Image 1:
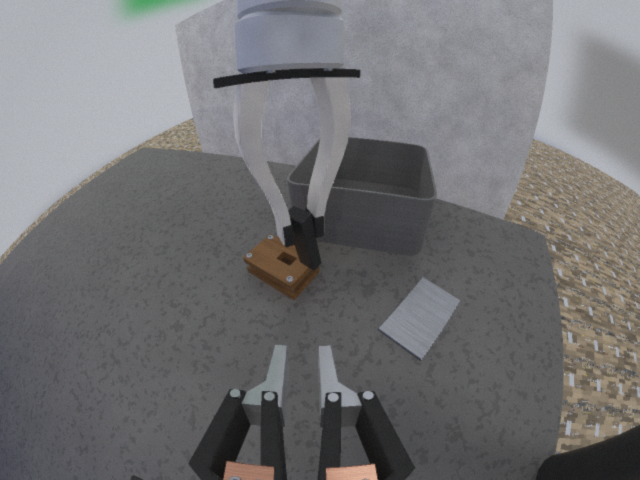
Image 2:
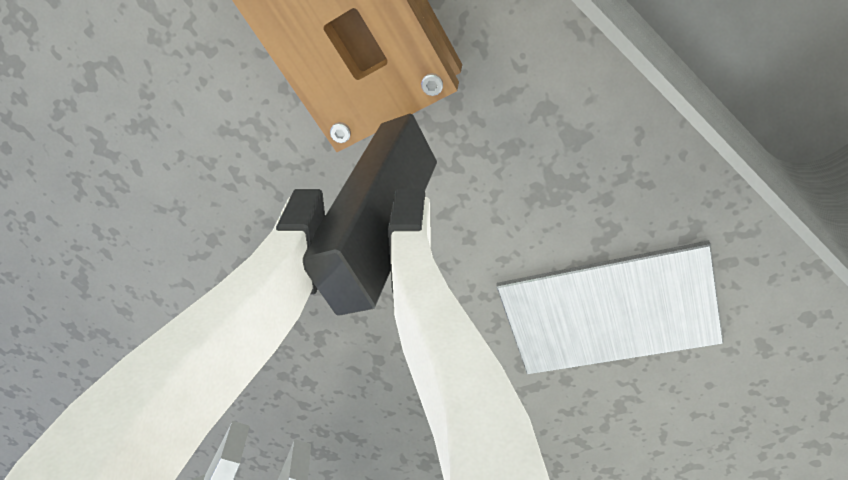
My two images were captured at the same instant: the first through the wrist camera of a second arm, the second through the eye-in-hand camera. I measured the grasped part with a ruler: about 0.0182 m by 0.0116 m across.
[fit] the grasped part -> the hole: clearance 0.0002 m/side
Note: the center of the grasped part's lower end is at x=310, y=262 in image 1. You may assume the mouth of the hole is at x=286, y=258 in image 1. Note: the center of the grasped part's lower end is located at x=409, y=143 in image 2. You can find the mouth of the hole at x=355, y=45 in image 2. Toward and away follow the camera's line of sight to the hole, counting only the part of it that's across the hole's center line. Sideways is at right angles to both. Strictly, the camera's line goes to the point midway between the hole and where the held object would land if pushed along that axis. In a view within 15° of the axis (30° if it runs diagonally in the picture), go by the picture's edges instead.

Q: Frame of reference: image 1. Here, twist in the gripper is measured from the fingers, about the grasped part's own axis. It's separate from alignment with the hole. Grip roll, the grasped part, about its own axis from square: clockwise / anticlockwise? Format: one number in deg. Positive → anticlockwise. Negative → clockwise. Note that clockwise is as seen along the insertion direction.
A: 25
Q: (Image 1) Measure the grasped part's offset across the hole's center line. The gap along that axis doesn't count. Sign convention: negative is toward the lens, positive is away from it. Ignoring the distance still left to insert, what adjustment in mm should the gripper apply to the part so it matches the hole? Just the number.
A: 21
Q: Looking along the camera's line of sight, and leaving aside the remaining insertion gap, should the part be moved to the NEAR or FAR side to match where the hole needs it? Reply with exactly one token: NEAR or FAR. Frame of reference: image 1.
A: FAR
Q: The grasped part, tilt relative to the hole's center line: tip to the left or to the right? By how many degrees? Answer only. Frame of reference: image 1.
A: 6 deg right
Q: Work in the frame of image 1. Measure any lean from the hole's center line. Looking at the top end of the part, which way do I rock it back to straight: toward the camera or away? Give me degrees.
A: Away from the camera, 7°
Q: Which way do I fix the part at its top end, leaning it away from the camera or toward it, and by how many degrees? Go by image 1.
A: Away from the camera, 7°
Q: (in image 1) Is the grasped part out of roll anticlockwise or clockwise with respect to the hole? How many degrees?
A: 5 deg clockwise
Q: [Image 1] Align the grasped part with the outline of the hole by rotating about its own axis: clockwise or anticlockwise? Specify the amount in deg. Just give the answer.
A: 5 deg anticlockwise
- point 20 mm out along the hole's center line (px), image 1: x=283, y=244
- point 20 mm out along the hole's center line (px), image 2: x=341, y=67
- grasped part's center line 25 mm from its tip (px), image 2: x=385, y=189
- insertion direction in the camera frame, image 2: [0.12, -0.56, 0.82]
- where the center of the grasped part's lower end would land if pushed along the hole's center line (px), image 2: x=413, y=129
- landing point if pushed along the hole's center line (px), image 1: x=311, y=269
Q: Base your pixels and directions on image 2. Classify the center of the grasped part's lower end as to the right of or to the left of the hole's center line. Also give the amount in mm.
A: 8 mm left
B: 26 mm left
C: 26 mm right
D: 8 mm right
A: C
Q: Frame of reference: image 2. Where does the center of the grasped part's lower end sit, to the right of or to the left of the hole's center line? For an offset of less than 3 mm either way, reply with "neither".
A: right
